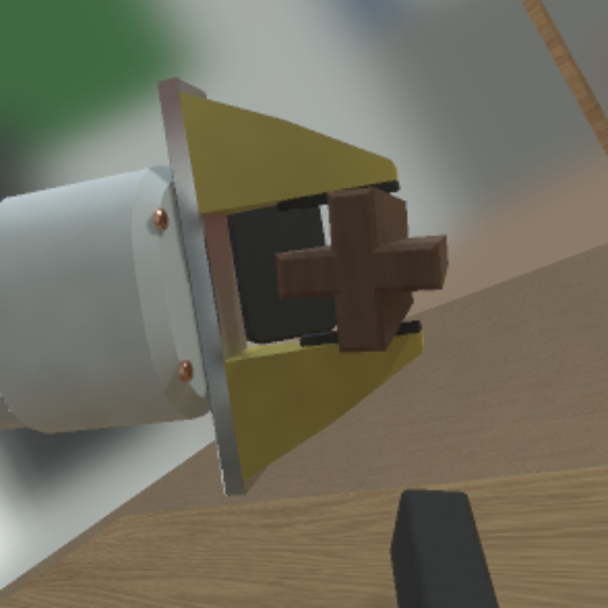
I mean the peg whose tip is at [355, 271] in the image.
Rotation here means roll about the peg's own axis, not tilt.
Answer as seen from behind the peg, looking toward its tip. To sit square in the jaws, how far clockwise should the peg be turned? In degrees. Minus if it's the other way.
5
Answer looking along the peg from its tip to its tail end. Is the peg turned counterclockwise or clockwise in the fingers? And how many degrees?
Clockwise, 5°
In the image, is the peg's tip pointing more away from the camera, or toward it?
Toward
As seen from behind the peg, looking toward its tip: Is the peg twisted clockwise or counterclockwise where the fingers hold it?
Counterclockwise
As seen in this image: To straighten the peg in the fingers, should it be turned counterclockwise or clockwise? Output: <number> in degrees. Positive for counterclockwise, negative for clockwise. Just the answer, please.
5
